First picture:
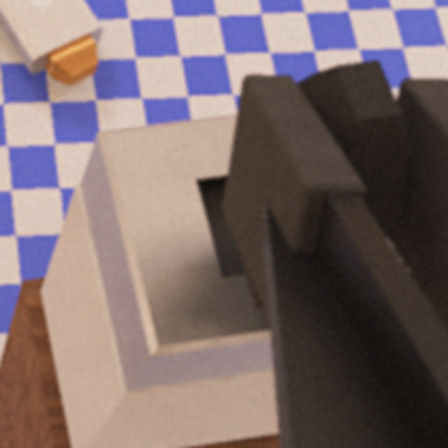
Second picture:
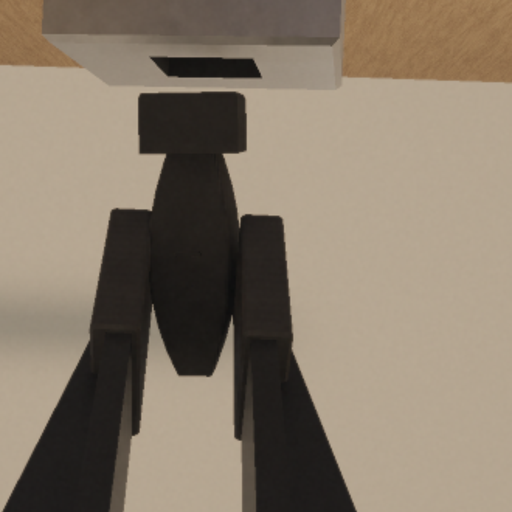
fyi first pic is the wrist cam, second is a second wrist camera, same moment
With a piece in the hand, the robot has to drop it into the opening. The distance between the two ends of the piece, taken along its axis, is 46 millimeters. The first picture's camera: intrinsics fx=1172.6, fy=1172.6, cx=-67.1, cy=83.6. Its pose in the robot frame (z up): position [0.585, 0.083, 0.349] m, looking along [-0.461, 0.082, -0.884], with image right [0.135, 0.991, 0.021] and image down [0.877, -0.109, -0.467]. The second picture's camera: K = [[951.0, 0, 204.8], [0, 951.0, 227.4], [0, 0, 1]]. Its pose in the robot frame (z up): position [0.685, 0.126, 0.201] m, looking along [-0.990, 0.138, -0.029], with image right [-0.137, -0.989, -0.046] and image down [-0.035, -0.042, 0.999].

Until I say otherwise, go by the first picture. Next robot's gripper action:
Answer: Tilt the piece's back end 3 deg to the right and 8 deg toward the bottom of the picture, pivoting on its tip. Move the piece 2.0 mm to the left and 8.8 mm toward the top of the picture. Then guide it straight in.
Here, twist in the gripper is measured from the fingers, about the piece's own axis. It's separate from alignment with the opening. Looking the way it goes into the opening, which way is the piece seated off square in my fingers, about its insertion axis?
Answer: Counterclockwise
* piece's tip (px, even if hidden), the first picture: (290, 258)
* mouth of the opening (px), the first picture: (259, 220)
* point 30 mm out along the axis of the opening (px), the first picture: (316, 143)
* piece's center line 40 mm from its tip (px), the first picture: (355, 116)
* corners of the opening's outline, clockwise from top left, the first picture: (195, 178), (295, 165), (326, 263), (222, 277)
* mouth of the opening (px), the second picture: (208, 68)
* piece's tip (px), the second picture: (194, 93)
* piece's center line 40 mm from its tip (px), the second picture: (197, 333)
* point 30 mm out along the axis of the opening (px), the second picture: (200, 240)
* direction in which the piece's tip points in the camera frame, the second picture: [-0.01, -0.99, -0.10]
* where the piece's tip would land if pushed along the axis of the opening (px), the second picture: (195, 57)
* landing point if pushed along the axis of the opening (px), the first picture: (279, 271)
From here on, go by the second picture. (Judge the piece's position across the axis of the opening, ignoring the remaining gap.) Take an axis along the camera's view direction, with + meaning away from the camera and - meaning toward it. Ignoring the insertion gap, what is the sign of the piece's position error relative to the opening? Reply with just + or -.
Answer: -
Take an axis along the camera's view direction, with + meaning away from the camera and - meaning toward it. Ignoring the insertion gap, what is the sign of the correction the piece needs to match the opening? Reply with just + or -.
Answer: +
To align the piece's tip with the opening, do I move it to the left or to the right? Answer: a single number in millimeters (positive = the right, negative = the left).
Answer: 2.1
